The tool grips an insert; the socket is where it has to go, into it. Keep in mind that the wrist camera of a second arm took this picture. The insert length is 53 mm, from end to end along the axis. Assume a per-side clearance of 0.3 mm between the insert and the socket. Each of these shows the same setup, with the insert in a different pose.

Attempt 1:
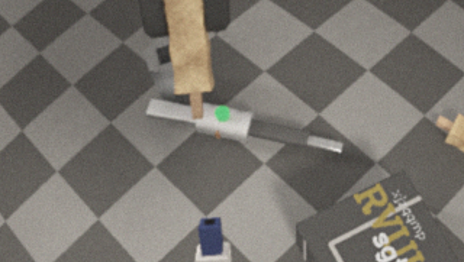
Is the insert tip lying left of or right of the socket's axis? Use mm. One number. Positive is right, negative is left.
0.0
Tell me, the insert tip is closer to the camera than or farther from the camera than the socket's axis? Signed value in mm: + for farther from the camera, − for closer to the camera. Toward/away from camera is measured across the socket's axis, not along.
0.0
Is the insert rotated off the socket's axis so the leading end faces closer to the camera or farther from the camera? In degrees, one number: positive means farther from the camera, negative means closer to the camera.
0.0
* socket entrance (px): [209, 221]
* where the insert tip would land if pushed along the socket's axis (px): [209, 221]

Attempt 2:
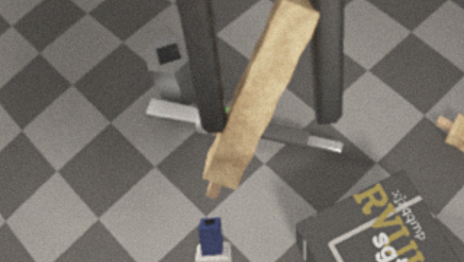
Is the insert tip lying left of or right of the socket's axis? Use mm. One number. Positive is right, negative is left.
1.3
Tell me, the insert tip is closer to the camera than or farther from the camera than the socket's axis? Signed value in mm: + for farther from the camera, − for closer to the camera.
-1.5
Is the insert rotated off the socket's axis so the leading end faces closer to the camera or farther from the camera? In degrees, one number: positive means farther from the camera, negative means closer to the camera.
19.4
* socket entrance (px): [209, 221]
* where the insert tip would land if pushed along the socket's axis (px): [214, 223]

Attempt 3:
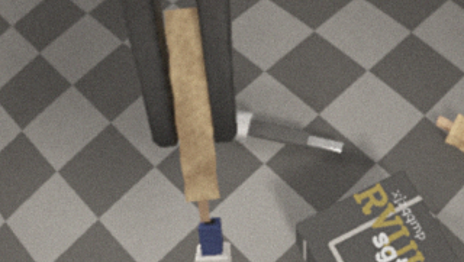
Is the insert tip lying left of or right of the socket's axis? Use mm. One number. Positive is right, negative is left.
-1.1
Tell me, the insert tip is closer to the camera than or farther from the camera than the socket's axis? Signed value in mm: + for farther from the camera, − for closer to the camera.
-0.5
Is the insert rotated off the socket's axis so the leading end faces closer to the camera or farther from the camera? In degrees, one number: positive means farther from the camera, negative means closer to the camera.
0.0
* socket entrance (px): [209, 221]
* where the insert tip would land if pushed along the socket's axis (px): [205, 223]

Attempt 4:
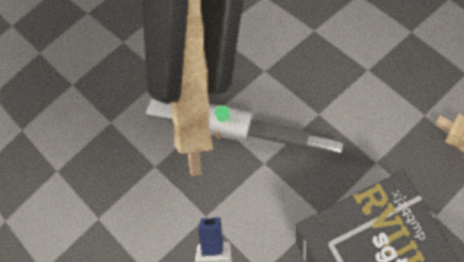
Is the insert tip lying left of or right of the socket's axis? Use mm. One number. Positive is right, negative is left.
-2.2
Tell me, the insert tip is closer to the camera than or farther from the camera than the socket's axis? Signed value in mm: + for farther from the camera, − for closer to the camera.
8.9
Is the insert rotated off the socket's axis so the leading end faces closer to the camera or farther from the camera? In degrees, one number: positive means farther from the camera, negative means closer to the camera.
-2.7
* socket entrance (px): [209, 221]
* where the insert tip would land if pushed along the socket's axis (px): [200, 210]

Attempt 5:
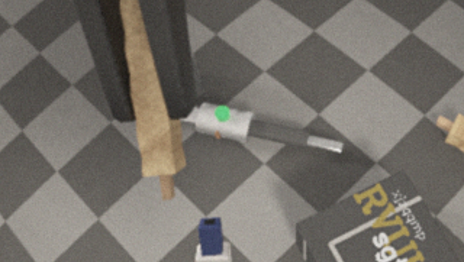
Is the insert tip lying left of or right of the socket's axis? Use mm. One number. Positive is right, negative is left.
-9.5
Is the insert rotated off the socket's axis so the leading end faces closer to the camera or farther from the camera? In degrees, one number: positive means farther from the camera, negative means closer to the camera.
-6.1
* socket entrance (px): [209, 221]
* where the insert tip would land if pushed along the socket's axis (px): [172, 225]

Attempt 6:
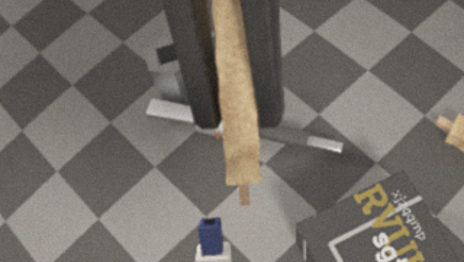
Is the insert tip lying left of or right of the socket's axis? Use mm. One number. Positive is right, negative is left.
9.4
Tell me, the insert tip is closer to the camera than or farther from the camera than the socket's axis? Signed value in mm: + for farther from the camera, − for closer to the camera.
-0.5
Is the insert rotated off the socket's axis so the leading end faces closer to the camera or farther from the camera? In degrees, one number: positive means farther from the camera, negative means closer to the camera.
2.4
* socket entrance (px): [209, 221]
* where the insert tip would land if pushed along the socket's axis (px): [246, 219]

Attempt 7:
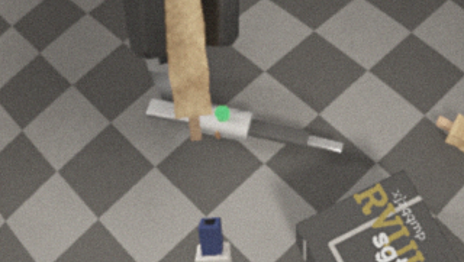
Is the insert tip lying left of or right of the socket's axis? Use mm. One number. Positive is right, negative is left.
-1.0
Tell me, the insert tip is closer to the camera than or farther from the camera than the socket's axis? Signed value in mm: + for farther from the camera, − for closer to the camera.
-5.6
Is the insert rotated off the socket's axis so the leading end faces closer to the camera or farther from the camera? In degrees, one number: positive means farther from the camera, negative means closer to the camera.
8.9
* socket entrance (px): [209, 221]
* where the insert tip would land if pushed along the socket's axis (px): [206, 230]
